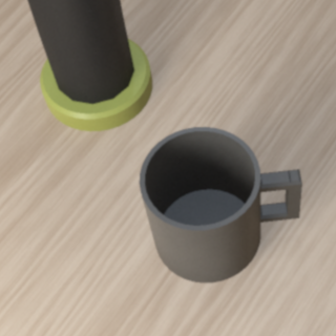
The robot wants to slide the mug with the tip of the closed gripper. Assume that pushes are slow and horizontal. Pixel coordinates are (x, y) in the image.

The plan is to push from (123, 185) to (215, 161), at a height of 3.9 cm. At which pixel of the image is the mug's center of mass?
(213, 210)

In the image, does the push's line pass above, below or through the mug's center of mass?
Above it

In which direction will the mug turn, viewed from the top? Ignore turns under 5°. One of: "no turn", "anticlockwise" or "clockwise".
clockwise
